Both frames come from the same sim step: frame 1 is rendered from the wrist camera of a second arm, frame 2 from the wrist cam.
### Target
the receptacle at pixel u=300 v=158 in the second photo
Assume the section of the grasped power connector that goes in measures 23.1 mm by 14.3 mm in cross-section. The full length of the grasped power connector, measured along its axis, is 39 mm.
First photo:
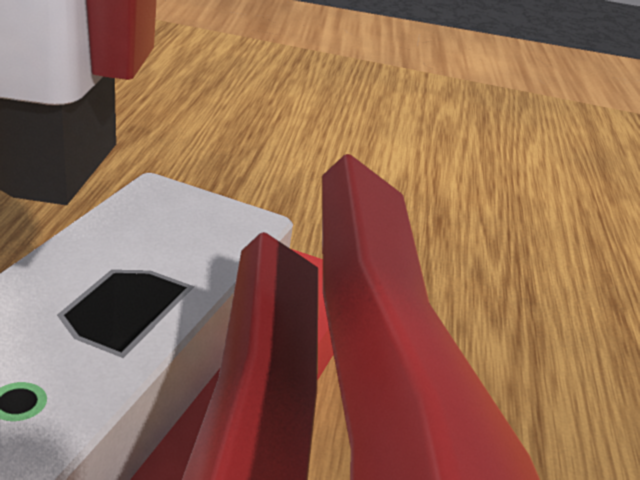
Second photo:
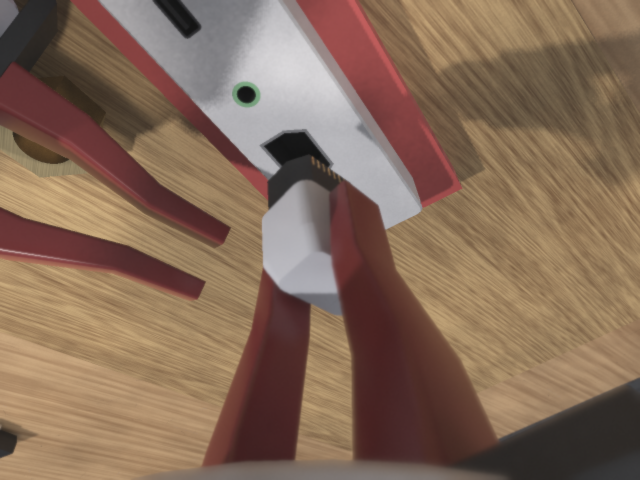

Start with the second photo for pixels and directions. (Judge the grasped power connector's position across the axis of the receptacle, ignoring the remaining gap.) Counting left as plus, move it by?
4 mm
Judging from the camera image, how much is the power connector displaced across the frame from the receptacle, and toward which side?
4 mm toward the right
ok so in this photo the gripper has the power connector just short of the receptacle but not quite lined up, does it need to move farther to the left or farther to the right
farther to the left
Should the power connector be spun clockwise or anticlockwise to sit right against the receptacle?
clockwise
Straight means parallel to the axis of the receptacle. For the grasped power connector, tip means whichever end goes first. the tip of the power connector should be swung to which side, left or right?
right
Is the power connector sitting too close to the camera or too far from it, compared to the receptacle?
Too close
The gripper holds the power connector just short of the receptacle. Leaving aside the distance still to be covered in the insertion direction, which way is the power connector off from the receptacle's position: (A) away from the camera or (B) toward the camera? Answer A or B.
B
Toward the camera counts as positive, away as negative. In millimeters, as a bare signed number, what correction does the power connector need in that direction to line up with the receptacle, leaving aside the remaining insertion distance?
-12
